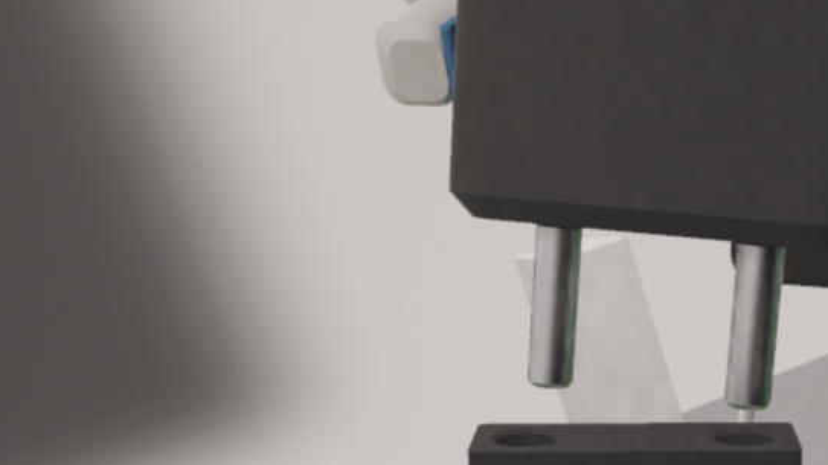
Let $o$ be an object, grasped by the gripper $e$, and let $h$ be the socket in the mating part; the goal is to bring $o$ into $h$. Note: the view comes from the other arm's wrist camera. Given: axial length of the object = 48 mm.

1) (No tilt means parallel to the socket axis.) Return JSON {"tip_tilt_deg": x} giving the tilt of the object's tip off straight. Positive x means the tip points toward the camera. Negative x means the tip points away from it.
{"tip_tilt_deg": 3}

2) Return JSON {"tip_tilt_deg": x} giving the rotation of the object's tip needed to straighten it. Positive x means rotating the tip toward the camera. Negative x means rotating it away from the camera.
{"tip_tilt_deg": -3}

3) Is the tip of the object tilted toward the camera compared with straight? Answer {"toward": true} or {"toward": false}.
{"toward": true}

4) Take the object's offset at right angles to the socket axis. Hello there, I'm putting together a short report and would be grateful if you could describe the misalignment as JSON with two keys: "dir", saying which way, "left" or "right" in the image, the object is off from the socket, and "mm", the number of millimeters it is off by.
{"dir": "right", "mm": 1}

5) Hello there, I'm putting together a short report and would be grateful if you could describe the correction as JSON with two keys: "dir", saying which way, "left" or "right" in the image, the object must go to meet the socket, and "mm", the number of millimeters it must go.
{"dir": "left", "mm": 1}

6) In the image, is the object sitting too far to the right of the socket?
Yes

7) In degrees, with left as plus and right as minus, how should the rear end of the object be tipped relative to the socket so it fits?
+4°

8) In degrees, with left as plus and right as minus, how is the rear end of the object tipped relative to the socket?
-4°

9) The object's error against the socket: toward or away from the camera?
Away

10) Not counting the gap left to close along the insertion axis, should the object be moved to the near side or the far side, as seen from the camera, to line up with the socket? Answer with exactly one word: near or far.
near

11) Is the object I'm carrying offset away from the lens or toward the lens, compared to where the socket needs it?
It's offset away from the lens.
